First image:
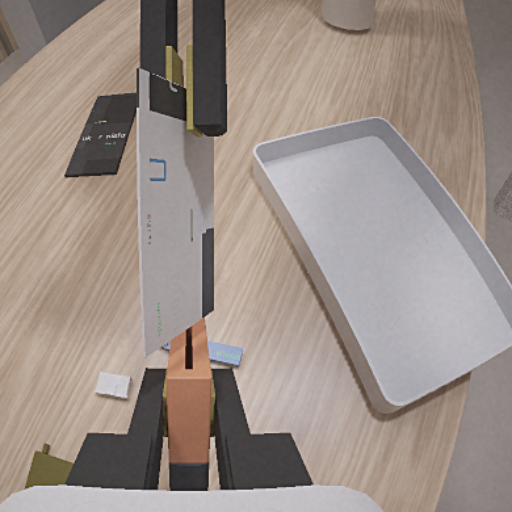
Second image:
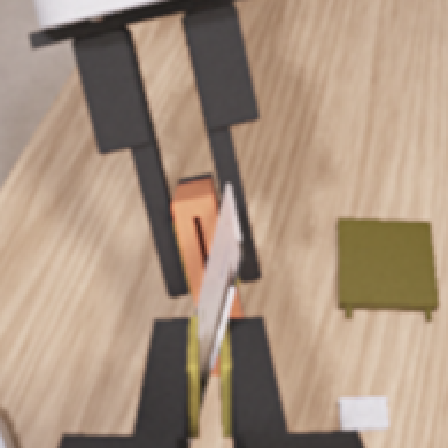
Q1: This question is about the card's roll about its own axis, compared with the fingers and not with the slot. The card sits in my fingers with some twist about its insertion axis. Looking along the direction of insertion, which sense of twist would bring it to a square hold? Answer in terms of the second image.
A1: Counterclockwise
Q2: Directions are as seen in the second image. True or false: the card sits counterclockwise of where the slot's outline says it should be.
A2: False.
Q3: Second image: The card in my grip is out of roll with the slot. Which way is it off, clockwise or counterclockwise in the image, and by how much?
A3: Clockwise, by 26°.
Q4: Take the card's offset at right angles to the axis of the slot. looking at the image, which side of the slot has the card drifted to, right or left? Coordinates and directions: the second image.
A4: left
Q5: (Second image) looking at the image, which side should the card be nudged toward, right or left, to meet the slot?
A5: right
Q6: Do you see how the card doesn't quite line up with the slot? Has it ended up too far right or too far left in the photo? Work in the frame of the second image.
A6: It's ended up too far left.
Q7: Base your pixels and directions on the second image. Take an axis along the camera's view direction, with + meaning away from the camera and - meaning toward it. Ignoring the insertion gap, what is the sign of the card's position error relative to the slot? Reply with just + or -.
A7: -
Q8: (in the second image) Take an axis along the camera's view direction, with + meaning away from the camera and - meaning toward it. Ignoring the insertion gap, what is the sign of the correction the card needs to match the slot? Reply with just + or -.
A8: +
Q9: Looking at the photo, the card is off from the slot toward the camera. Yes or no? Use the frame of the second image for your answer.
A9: Yes
